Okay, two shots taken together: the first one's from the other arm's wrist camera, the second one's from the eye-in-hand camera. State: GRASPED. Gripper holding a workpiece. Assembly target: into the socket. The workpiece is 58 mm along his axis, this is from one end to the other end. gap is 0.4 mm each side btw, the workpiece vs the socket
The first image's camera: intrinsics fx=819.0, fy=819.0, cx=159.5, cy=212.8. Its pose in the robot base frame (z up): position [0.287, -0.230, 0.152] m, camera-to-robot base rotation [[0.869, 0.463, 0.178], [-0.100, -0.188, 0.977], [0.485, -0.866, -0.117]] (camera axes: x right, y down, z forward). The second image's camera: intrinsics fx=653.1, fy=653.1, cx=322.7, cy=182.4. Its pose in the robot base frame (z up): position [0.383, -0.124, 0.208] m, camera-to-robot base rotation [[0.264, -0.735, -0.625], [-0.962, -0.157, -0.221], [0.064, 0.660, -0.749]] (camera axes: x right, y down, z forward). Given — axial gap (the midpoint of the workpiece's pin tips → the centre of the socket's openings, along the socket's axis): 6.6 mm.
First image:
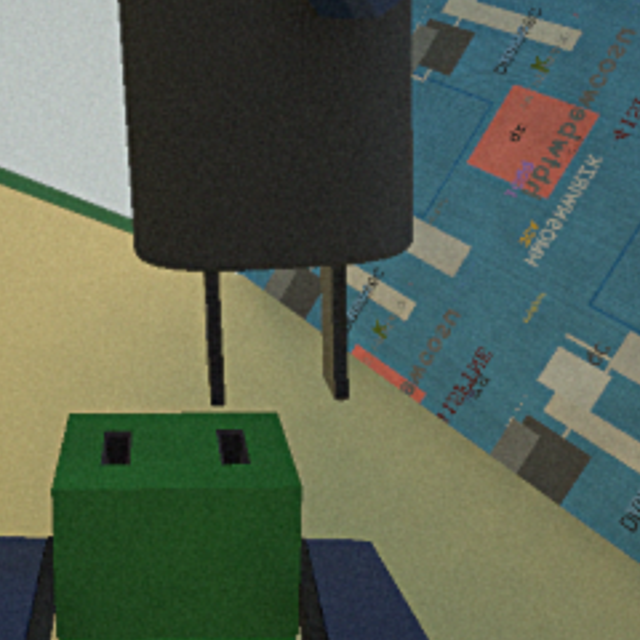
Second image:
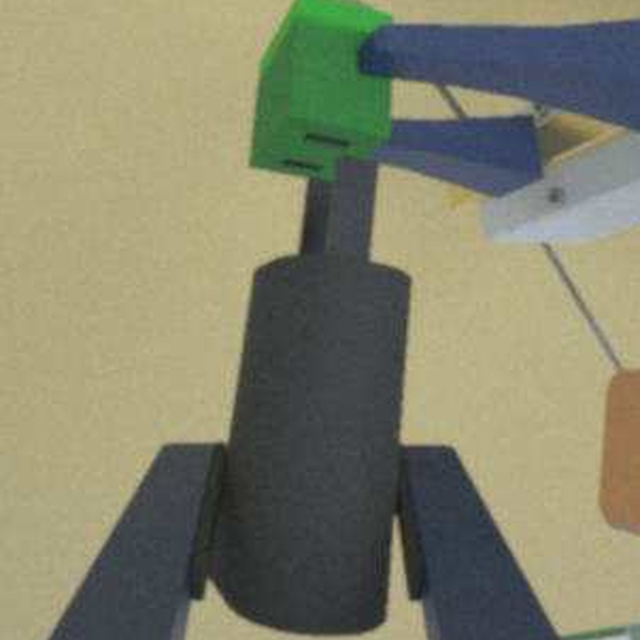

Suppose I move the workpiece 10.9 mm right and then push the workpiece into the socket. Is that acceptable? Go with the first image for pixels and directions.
Not yet. That move goes the wrong way. Swing the workpiece's rear end 3° right, pivoting on its tip. Move the workpiece 10.9 mm left. Then slide it straight in.
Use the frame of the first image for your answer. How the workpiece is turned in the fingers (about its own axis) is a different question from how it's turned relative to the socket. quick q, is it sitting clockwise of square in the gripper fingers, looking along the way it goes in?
yes
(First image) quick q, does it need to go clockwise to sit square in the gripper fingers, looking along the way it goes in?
no
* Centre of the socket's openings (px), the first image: [174, 447]
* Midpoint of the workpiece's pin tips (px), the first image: [276, 393]
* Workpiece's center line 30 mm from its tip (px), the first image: [265, 111]
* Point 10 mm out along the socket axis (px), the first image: [174, 361]
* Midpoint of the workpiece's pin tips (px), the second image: [341, 171]
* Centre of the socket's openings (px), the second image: [314, 153]
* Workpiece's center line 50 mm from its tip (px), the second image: [300, 527]
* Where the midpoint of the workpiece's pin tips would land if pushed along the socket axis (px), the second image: [343, 132]
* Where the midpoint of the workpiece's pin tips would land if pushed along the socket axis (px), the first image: [274, 450]
